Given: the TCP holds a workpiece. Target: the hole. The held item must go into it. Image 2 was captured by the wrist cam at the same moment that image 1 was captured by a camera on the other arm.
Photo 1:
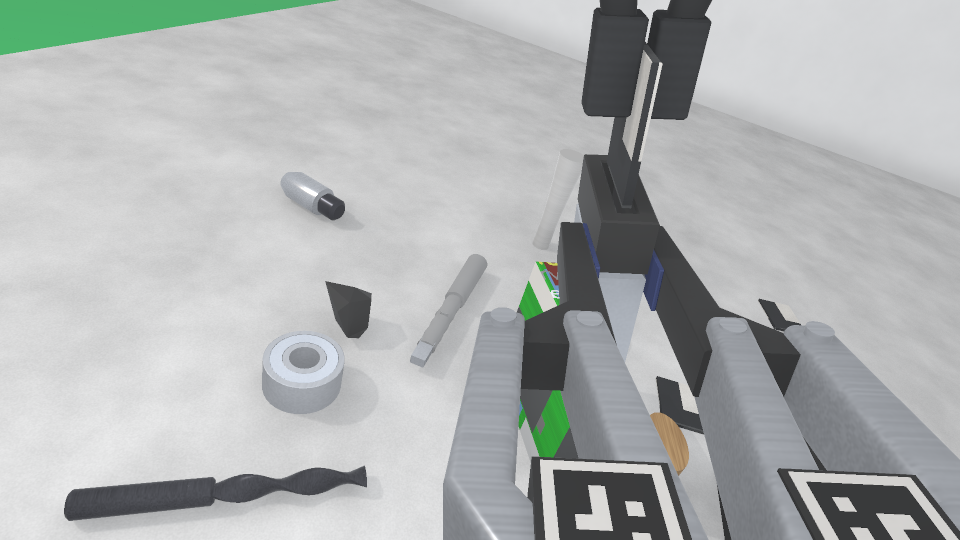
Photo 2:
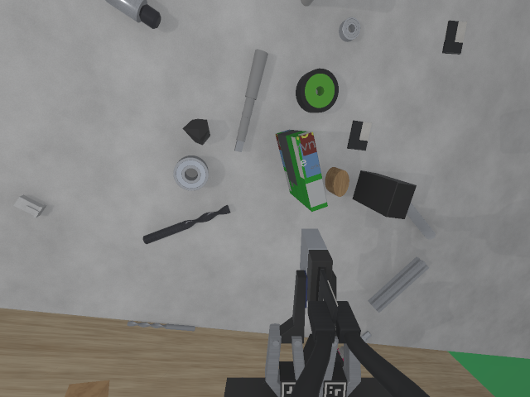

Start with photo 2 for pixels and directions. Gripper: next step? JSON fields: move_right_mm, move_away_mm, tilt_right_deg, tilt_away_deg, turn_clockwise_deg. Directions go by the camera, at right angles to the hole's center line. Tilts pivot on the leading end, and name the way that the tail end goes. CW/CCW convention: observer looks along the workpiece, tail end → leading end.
{"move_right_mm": 0.1, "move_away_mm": 0.2, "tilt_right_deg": 0, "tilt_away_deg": 0, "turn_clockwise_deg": 0}
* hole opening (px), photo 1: (618, 184)
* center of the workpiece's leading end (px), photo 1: (617, 183)
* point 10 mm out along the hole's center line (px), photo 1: (625, 146)
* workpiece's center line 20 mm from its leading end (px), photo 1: (633, 102)
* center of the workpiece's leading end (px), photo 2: (320, 285)
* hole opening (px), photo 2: (320, 285)
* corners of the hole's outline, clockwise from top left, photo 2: (318, 267), (325, 267), (322, 302), (316, 302)
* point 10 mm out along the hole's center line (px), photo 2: (324, 296)
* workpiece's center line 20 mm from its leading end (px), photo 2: (328, 308)
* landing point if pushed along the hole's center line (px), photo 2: (320, 285)
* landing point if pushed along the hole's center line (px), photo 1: (617, 184)
